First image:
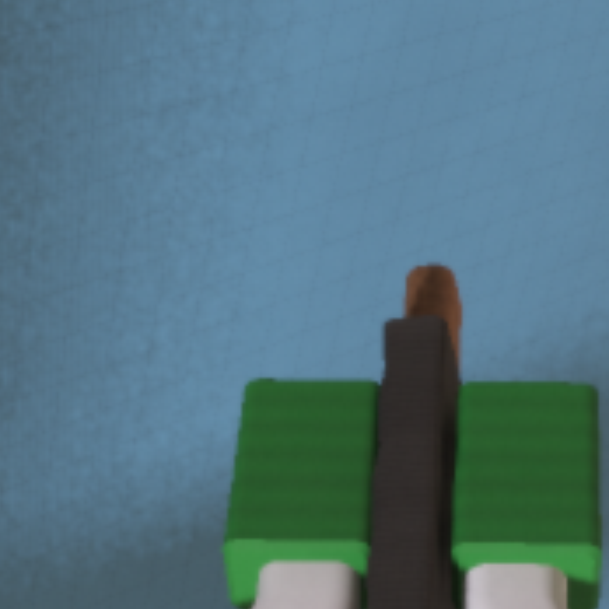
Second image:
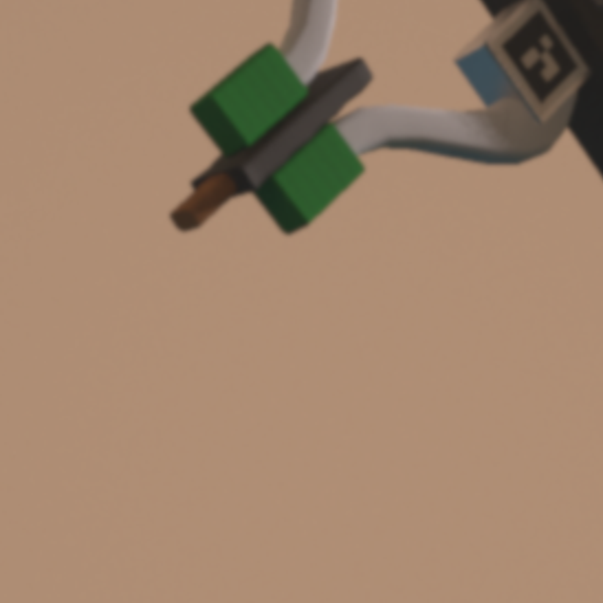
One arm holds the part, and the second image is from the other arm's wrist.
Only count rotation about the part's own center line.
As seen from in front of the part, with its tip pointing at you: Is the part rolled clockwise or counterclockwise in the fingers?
clockwise
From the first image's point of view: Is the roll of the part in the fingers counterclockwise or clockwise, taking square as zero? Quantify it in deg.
8 degrees counterclockwise
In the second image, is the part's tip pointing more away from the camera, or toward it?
toward
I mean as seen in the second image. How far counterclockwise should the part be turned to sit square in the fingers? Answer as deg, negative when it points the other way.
8
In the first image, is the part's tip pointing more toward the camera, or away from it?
away
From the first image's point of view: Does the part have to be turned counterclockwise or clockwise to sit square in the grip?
clockwise
